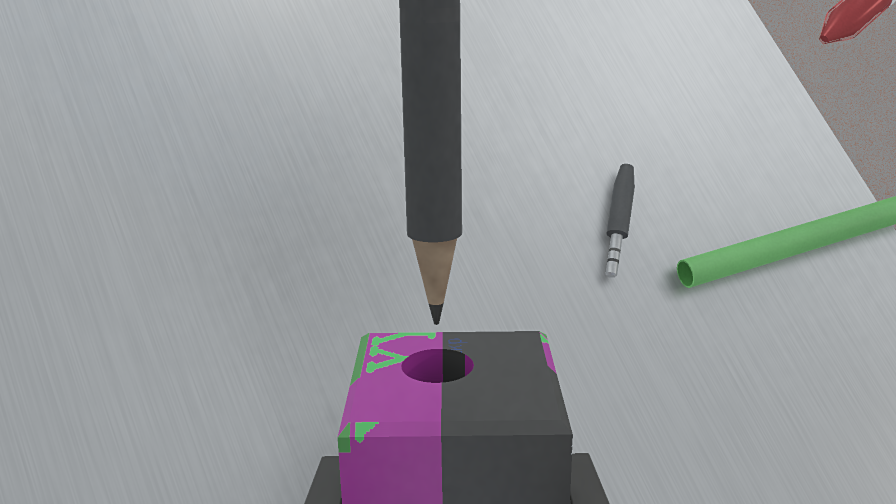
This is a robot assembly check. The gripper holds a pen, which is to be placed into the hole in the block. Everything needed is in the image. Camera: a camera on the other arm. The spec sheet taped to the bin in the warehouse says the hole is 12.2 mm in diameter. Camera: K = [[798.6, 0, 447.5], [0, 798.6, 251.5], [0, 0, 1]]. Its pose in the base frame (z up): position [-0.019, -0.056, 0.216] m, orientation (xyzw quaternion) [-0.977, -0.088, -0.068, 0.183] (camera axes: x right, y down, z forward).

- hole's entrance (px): (437, 365)
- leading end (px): (436, 323)
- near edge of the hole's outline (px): (437, 382)
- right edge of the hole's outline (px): (473, 364)
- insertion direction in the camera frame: [0.01, 0.94, 0.34]
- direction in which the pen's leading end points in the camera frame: [0.01, 0.94, 0.34]
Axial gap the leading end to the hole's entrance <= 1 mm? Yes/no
no
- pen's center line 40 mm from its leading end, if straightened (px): (430, 60)
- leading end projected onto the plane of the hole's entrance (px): (437, 383)
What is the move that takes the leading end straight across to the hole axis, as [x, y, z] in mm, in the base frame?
[0.1, 4.2, -4.8]
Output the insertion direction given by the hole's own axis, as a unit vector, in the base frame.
[0.23, -0.74, -0.63]
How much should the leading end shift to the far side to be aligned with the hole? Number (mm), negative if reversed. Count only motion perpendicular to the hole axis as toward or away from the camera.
6
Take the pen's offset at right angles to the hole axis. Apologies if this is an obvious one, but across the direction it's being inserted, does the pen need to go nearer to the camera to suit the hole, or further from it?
further
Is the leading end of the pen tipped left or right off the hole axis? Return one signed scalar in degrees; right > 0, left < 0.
0
